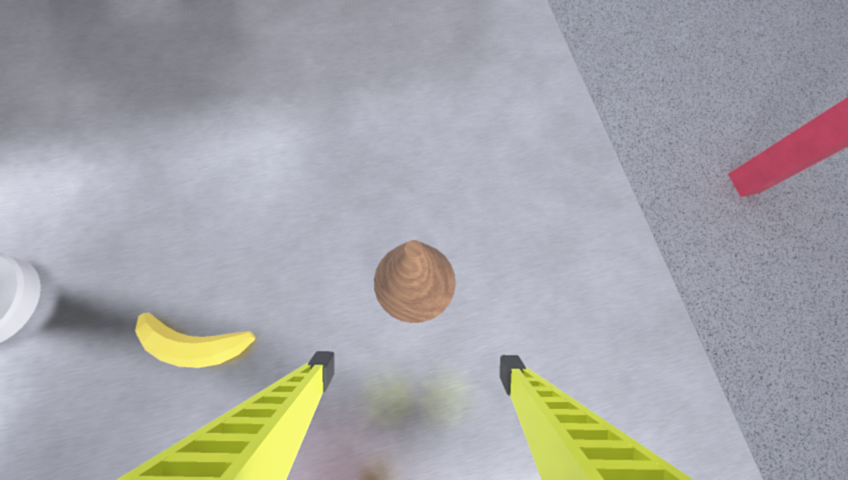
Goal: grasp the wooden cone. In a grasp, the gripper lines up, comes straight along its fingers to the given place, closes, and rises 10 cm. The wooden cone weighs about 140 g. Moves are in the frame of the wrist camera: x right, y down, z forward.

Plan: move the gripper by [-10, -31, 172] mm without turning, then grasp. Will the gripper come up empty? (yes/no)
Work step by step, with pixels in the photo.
Open fingertips: [369, 264] and [450, 266]
Their height above the table: 55 mm
Way in: clear.
The fingers overlap it by 39 mm from their tips.
Width at the pads: 47 mm
Once gripped, the pads press on it about 20° from head-on.
Weight: about 140 g
Center of mass: [414, 273]
The pads can hold that.
Answer: no
